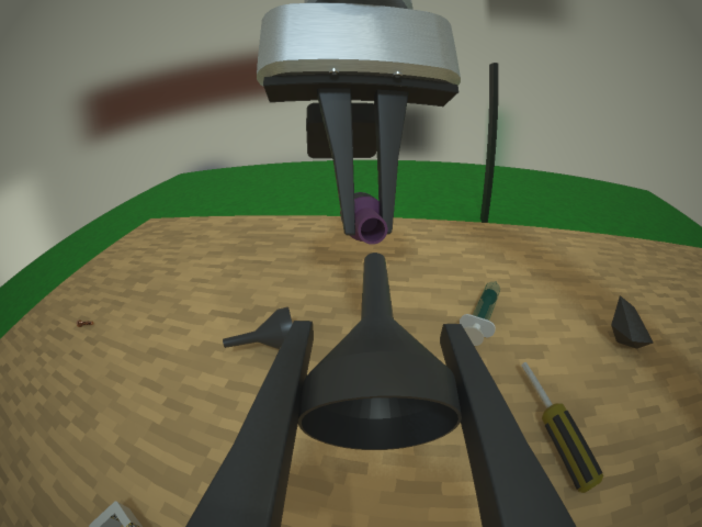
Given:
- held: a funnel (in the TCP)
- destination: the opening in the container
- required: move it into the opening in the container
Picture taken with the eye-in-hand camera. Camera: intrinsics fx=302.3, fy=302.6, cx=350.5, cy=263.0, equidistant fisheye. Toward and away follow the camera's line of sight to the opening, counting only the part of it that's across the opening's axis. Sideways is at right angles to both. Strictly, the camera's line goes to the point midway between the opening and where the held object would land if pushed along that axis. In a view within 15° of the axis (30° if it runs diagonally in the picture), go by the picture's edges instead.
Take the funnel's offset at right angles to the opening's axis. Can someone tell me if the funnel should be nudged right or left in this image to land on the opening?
It should be nudged right.
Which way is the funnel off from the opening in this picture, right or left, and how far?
Left, 6 mm
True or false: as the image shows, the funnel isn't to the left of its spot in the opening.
False
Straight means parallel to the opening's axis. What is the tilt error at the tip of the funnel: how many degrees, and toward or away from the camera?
14° toward the camera
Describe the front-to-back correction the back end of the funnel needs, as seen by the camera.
Leaning toward the camera
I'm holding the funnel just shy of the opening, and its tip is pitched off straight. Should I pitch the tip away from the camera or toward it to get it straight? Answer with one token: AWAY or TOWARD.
AWAY
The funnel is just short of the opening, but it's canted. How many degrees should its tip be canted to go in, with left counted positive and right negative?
+16°
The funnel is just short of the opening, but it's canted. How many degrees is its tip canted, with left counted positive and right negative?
-16°
